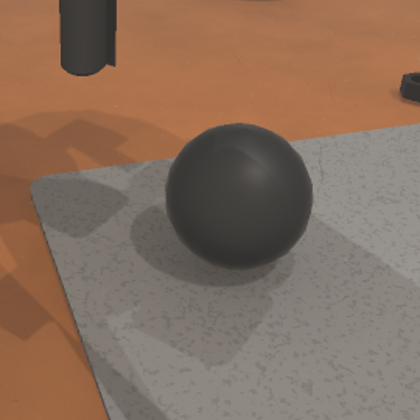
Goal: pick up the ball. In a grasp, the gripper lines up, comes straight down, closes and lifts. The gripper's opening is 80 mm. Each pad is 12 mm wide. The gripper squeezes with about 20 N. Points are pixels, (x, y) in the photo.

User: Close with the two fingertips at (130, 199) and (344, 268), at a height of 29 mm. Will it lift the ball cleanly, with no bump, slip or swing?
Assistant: No
